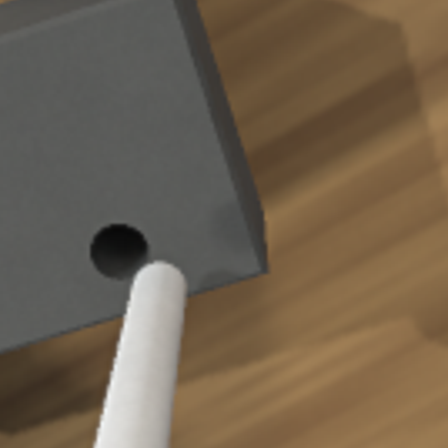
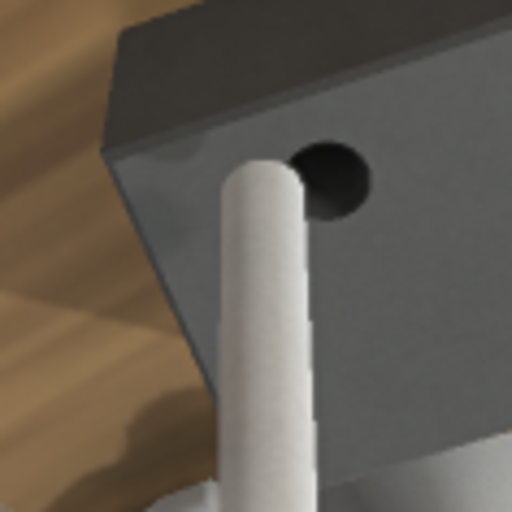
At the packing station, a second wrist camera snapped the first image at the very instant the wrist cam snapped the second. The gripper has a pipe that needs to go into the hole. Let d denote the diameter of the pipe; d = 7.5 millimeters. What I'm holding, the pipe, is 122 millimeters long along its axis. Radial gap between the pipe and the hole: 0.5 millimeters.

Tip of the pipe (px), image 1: (159, 288)
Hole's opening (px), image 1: (119, 252)
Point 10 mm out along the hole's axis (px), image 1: (115, 274)
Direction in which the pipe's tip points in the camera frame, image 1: [0.01, -0.33, 0.94]
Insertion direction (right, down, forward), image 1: [0.00, -0.42, 0.91]
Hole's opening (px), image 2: (327, 181)
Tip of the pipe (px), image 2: (262, 194)
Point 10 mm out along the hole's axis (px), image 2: (329, 231)
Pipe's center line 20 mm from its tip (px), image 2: (264, 323)
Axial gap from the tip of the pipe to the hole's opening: 7.6 mm
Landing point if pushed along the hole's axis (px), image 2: (263, 157)
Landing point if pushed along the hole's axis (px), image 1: (161, 271)
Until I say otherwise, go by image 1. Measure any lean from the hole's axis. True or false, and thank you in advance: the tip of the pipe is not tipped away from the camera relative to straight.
False
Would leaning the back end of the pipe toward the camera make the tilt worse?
Yes
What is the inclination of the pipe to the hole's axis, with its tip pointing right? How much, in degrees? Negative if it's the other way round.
1
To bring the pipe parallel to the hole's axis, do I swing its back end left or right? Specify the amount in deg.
1 degree right
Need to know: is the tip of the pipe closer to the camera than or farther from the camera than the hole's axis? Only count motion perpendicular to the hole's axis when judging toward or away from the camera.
Farther
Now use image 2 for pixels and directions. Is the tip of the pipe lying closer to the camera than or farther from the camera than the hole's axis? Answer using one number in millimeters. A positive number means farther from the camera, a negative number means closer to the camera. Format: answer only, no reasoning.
-2.7
